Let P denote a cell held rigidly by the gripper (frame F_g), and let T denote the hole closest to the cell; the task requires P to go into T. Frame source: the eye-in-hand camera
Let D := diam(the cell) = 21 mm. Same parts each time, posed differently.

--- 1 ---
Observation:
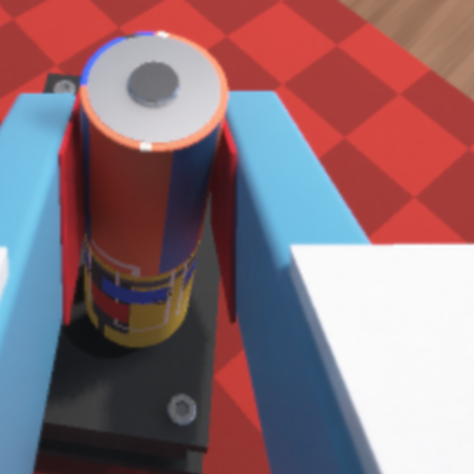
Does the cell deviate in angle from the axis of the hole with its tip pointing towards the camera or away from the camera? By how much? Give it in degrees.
0 deg

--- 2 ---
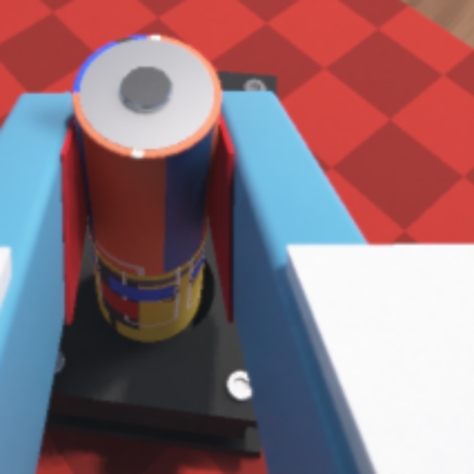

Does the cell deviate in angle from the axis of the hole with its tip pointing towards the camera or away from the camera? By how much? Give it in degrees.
Away, 2 deg

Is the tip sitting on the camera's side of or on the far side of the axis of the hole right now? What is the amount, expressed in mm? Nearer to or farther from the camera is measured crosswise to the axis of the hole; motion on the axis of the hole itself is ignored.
Camera's side, 1.9 mm

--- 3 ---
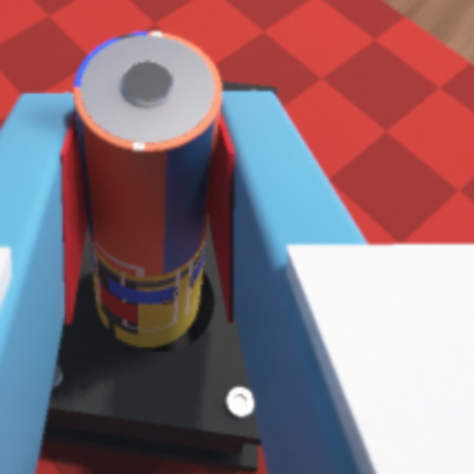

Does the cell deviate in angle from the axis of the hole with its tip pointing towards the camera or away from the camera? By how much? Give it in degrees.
0 deg

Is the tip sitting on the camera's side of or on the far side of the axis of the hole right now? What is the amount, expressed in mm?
Camera's side, 0.8 mm

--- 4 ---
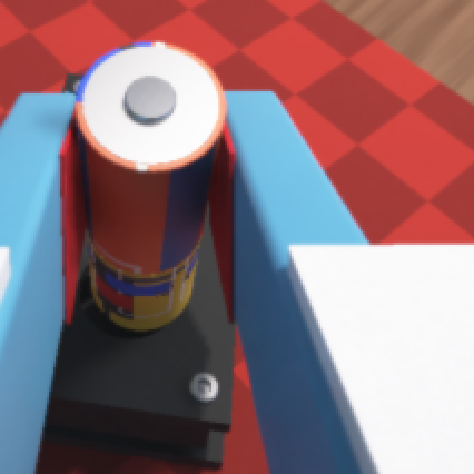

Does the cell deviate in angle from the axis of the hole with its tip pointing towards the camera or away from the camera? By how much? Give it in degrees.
Away, 10 deg

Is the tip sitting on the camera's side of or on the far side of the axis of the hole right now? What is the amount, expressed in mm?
Far side, 0.7 mm

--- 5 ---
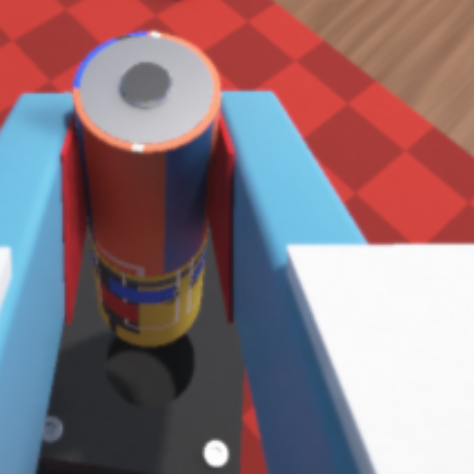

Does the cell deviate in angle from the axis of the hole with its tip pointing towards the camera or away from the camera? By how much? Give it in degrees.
0 deg

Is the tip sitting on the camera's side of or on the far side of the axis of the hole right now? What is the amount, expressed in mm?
0.0 mm

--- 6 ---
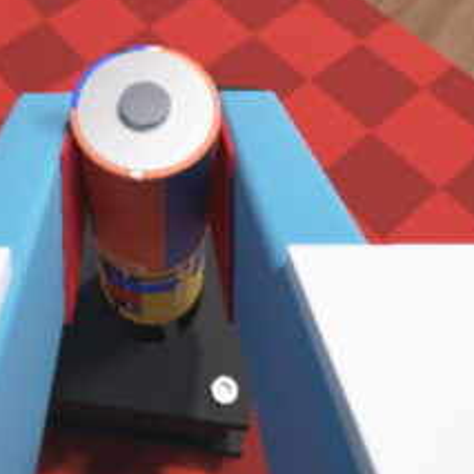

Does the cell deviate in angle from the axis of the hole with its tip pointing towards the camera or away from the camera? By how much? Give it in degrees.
Away, 6 deg

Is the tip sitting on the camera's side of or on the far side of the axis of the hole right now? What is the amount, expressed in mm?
Camera's side, 0.1 mm

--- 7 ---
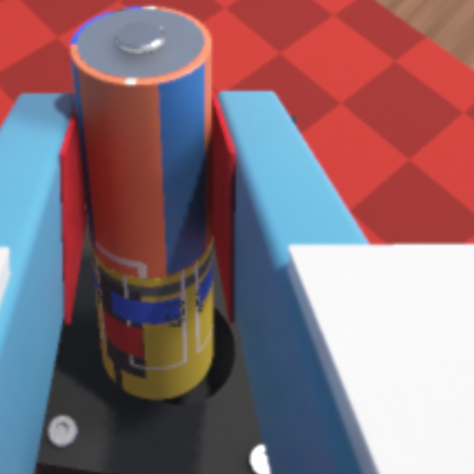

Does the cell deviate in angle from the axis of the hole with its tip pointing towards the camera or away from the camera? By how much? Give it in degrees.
Towards, 17 deg

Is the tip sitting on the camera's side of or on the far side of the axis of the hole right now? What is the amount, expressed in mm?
Camera's side, 2.8 mm

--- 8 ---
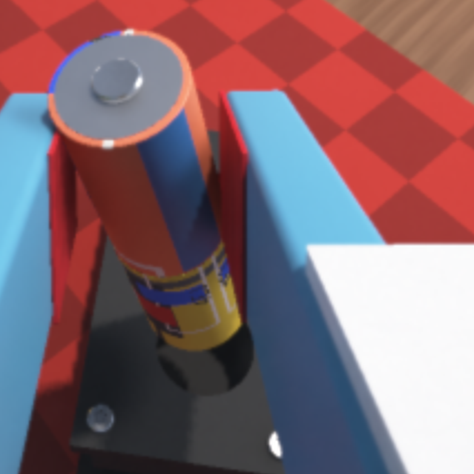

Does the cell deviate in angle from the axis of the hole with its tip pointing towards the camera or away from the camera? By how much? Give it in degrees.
Away, 3 deg
